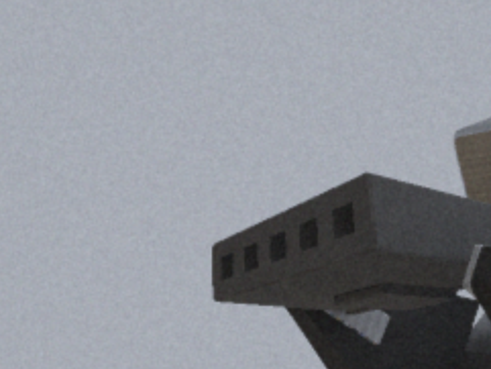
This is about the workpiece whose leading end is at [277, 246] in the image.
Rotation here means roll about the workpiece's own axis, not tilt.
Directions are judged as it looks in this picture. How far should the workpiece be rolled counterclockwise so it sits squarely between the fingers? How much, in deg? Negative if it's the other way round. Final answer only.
-12
